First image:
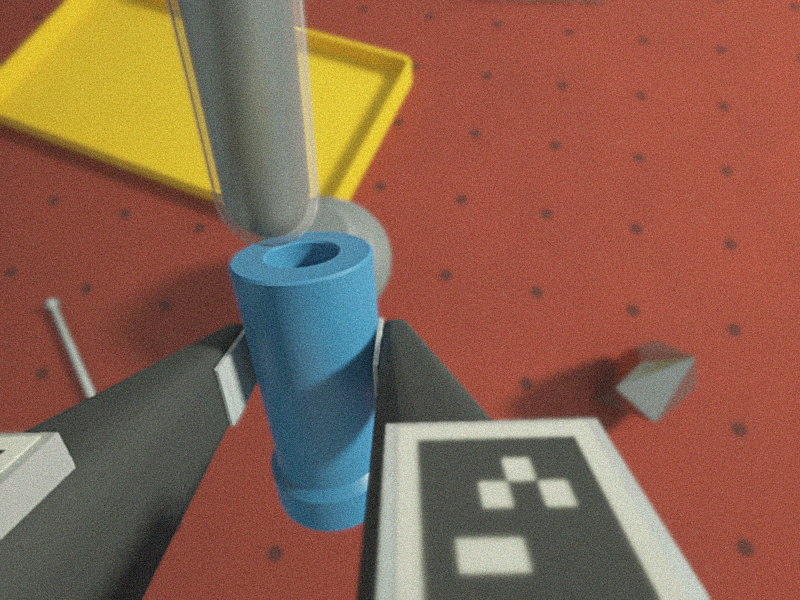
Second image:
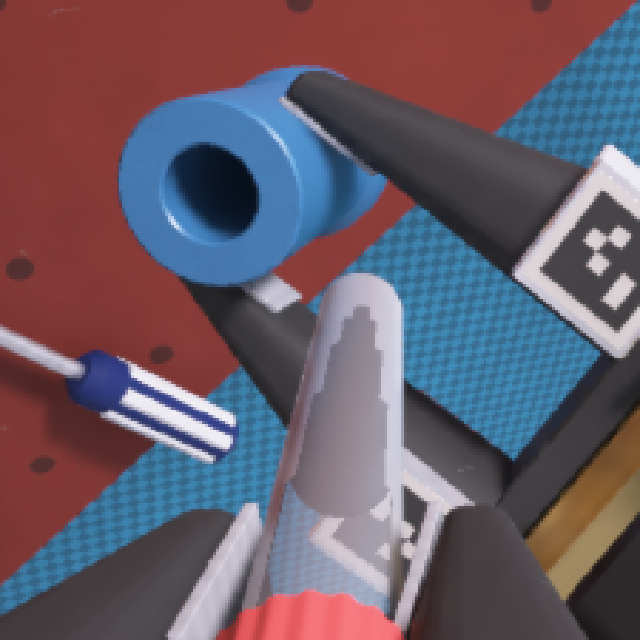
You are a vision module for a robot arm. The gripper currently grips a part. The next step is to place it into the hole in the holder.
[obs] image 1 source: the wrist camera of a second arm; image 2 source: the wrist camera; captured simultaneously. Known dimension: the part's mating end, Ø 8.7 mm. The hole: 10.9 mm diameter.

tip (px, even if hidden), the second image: (362, 304)
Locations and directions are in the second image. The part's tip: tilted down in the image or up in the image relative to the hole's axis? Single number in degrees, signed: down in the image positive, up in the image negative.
-1
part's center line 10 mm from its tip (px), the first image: (257, 128)
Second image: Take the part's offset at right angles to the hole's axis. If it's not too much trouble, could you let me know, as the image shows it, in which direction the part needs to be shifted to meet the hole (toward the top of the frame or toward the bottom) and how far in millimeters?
Toward the top of the frame, 10.4 mm
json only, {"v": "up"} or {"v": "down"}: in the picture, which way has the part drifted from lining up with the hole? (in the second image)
{"v": "down"}
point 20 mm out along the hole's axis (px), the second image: (144, 223)
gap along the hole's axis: 9.3 mm
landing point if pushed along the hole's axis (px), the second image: (378, 286)
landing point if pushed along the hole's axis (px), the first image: (291, 325)
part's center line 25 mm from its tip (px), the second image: (354, 373)
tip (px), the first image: (274, 240)
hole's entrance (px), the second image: (209, 195)
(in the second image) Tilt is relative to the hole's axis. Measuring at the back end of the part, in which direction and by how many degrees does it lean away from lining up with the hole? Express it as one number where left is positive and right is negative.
-9°
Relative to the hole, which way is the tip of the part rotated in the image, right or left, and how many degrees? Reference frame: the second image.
Left, 9 degrees
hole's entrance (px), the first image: (302, 252)
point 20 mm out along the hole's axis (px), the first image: (278, 106)
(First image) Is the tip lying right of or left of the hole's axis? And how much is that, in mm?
2.8 mm left
